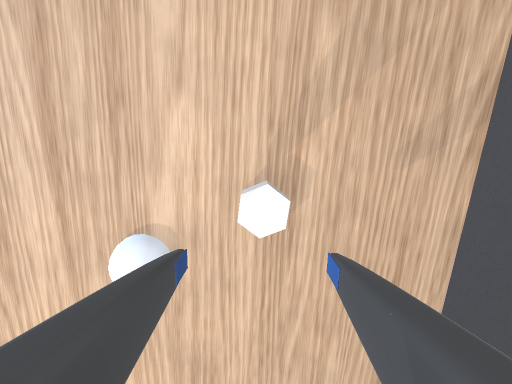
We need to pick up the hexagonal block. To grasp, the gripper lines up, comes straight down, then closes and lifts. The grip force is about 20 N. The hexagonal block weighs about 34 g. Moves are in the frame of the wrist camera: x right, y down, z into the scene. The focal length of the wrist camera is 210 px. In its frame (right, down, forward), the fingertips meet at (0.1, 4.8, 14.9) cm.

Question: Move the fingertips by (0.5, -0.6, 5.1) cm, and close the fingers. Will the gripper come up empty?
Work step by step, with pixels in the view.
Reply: Open fingertips: (209, 235) and (314, 238)
Their height above the table: 1.2 cm
Way in: clear.
The fingers overlap it by 1.1 cm from their tips.
They meet a corner or a slope.
That's too steep for friction to hold.
Answer: Yes

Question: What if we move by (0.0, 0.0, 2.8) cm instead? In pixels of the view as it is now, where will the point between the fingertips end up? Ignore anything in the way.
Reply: (256, 249)

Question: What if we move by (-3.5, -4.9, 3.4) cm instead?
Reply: (217, 191)

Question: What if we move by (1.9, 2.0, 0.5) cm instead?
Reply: (282, 285)

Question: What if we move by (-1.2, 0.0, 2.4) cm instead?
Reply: (242, 250)

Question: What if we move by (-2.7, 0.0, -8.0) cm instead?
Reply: (176, 340)
